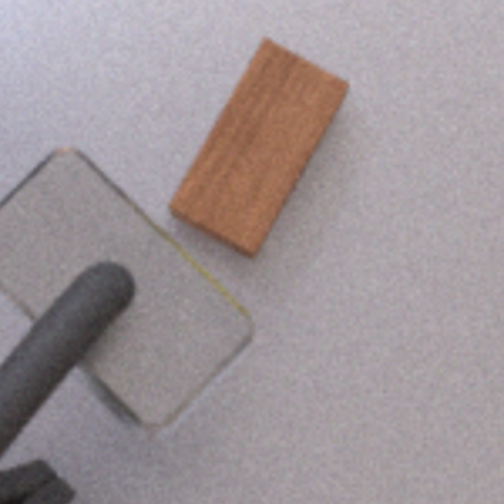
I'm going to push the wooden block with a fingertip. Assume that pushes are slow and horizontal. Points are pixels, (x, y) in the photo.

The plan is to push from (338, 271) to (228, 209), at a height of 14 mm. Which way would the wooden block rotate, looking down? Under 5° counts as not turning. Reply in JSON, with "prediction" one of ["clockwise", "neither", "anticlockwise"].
{"prediction": "clockwise"}
